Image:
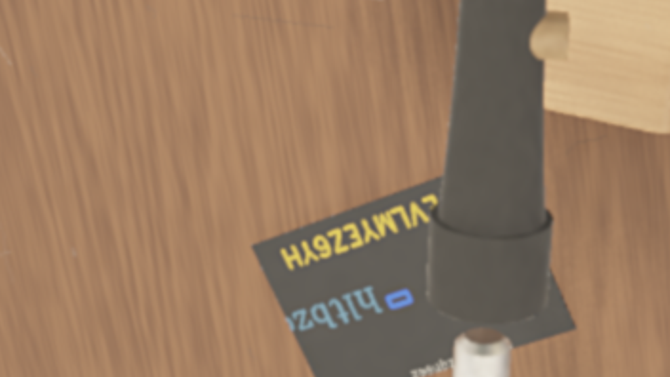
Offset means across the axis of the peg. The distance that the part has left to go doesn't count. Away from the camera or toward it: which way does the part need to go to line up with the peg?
toward
